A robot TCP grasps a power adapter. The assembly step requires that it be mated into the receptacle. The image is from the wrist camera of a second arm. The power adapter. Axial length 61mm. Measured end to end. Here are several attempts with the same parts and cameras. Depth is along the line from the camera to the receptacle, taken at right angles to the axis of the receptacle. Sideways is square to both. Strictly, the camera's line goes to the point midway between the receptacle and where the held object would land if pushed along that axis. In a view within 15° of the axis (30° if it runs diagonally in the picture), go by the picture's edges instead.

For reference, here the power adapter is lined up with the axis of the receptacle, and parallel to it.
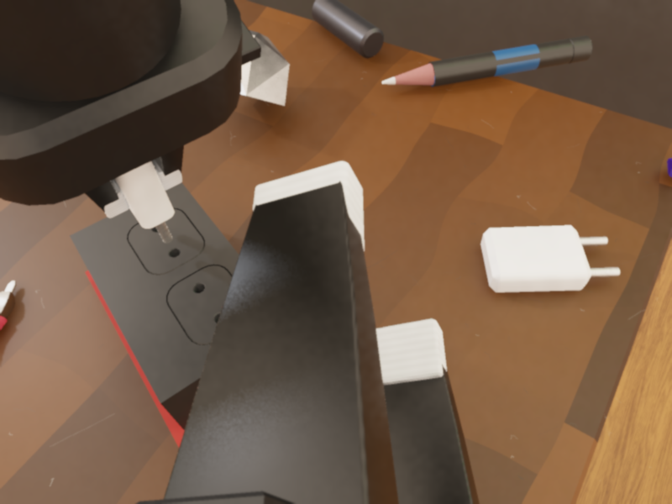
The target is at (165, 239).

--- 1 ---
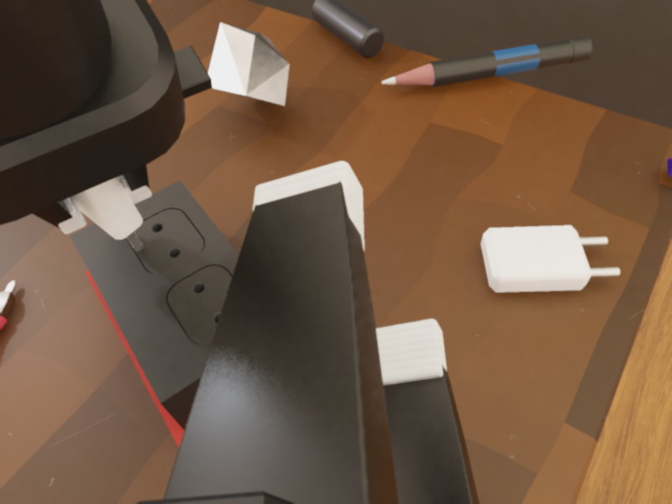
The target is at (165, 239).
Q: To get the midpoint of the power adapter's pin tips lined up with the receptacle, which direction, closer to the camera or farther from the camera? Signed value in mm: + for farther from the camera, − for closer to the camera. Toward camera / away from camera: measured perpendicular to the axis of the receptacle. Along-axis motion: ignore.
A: -12

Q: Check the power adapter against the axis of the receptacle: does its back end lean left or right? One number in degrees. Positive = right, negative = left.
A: -1.7

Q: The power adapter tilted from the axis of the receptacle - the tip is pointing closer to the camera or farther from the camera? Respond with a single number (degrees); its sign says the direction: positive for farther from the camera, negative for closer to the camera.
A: 1.5
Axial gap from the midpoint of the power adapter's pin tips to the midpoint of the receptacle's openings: 0 mm
